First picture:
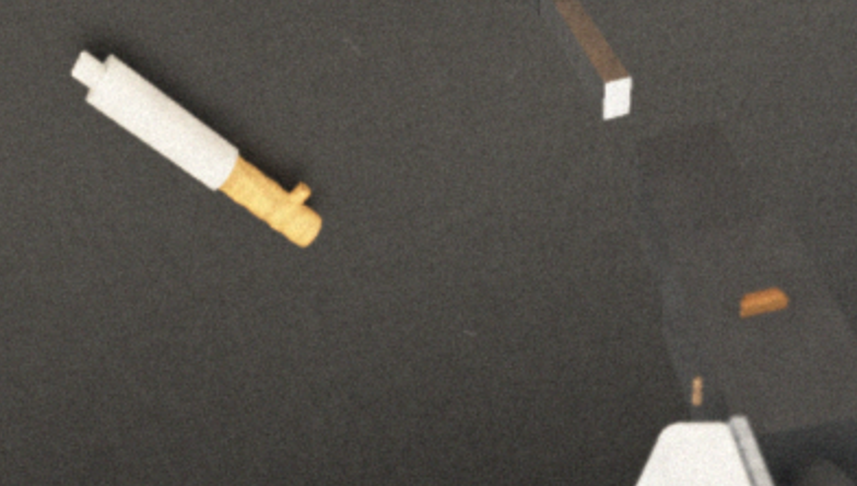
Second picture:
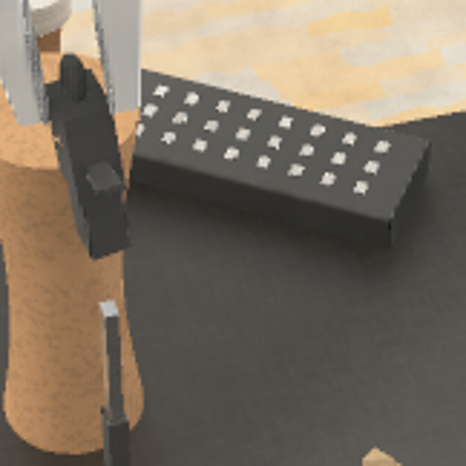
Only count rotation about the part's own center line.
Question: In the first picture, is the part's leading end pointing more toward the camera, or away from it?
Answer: away
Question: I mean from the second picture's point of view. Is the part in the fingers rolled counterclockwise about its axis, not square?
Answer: yes
